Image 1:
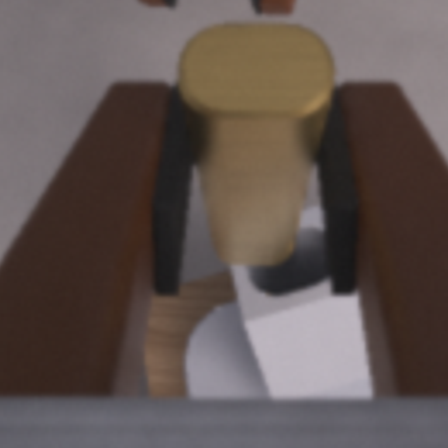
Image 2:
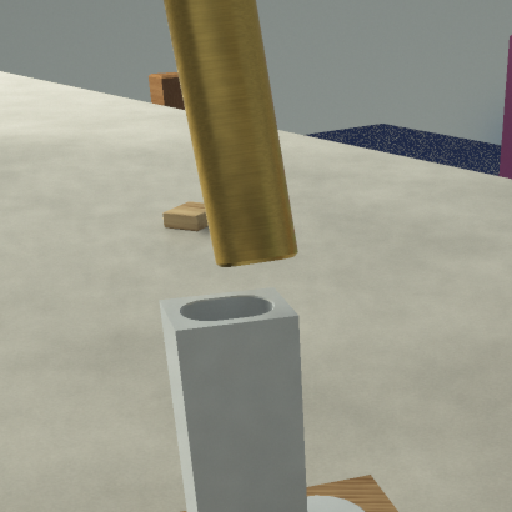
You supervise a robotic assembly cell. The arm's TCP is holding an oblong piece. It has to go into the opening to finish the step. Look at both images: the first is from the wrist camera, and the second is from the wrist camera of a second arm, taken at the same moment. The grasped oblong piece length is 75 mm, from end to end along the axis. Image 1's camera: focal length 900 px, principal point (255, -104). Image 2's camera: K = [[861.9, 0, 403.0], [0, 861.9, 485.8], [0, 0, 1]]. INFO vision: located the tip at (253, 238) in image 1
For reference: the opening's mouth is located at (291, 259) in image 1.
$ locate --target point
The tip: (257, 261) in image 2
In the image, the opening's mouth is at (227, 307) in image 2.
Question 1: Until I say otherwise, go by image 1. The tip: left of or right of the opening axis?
left
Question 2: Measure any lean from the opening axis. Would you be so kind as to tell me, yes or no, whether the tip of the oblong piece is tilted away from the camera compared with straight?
Yes
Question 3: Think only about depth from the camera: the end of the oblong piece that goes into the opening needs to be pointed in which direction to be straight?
Toward the camera
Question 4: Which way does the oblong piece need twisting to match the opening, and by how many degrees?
Counterclockwise, 14°
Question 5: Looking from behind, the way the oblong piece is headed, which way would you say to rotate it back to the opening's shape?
Counterclockwise.
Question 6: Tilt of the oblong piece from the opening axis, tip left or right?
left
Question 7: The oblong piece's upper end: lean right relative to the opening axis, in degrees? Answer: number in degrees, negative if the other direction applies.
4
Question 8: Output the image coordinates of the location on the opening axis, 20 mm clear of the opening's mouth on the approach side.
(279, 203)
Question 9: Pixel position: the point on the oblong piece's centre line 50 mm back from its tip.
(254, 150)
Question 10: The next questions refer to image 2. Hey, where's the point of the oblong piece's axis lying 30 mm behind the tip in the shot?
(217, 39)
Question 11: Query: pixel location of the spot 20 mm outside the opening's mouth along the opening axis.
(215, 171)
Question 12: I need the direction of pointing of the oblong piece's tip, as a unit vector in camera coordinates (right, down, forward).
[0.13, 0.93, 0.34]
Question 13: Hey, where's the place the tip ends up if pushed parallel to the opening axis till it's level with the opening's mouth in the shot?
(261, 307)
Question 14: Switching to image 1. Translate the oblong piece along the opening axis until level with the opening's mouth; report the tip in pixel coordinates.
(258, 256)
